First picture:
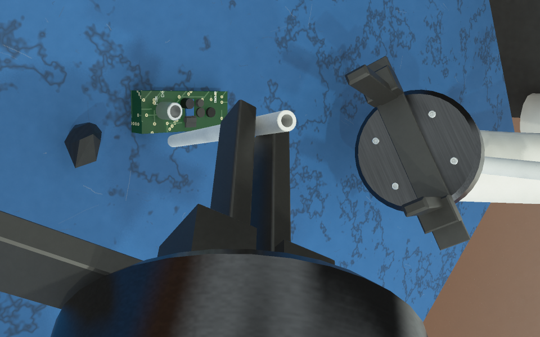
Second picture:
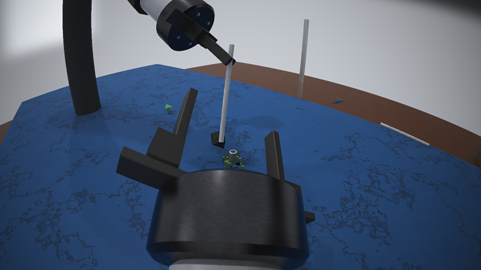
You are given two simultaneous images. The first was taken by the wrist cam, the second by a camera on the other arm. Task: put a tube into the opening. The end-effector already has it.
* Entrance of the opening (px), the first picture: (175, 111)
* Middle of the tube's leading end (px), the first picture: (173, 141)
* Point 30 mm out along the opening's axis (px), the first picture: (209, 114)
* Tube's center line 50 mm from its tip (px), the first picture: (203, 135)
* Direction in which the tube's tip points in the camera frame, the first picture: [-0.43, 0.00, 0.90]
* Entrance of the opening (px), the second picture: (233, 151)
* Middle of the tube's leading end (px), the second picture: (221, 141)
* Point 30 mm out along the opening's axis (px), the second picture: (233, 131)
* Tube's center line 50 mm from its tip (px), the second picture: (225, 103)
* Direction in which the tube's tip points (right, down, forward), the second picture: [-0.11, 0.98, 0.14]
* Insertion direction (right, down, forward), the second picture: [-0.02, 0.88, 0.47]
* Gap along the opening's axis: 10.9 mm
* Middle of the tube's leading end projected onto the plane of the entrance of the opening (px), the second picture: (221, 148)
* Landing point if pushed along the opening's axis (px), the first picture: (161, 139)
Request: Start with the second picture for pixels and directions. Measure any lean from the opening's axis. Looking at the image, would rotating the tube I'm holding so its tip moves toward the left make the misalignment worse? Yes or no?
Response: Yes
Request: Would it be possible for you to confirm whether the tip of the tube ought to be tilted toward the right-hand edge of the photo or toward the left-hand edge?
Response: It ought to be tilted toward the right-hand edge.
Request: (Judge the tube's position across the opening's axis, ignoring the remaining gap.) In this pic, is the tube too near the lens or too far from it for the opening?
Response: Too far
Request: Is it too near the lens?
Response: No
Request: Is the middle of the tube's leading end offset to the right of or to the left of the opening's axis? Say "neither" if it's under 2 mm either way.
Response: Left
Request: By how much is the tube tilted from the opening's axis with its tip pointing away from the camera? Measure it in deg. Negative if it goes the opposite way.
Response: -19.8
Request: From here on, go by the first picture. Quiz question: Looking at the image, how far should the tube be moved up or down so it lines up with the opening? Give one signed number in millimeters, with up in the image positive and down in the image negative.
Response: +15.7 mm
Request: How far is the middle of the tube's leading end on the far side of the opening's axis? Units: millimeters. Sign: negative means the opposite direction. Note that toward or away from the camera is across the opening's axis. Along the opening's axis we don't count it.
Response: -6.6
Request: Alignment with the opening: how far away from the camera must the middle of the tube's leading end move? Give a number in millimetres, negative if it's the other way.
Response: +6.6
